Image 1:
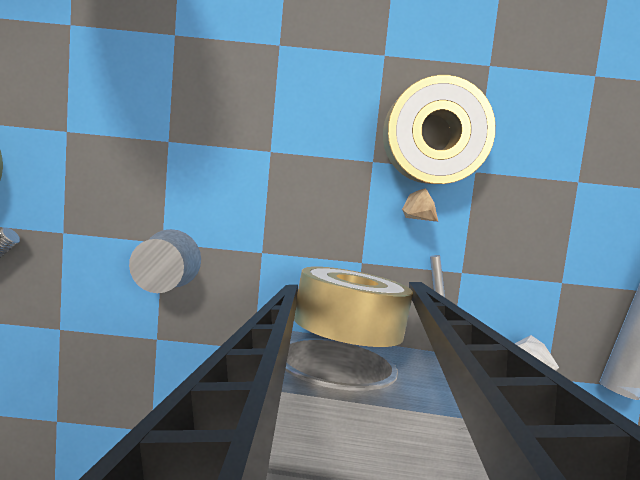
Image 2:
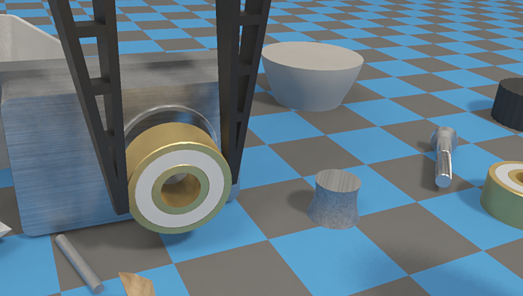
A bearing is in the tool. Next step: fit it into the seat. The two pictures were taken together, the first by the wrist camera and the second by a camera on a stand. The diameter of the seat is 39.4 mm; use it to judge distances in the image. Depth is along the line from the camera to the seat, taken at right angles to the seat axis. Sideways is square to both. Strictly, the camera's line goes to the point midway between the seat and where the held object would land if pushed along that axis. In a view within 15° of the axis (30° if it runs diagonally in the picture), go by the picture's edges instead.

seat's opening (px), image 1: (336, 359)
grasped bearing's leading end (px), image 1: (348, 326)
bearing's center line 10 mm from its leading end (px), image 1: (353, 299)
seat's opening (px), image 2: (168, 154)
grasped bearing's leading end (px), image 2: (171, 167)
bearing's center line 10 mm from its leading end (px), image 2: (176, 180)
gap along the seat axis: 12.7 mm
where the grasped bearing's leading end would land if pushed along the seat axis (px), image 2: (163, 153)
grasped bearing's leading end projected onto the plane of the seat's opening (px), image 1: (342, 361)
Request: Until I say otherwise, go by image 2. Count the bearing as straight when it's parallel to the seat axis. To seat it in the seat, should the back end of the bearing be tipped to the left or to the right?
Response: right
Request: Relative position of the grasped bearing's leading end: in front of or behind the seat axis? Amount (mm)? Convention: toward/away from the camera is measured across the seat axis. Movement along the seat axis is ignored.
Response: in front, 1.7 mm
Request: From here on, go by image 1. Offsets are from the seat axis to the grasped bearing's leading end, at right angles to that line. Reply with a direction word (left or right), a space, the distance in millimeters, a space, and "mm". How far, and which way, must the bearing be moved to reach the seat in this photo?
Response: left 2.1 mm
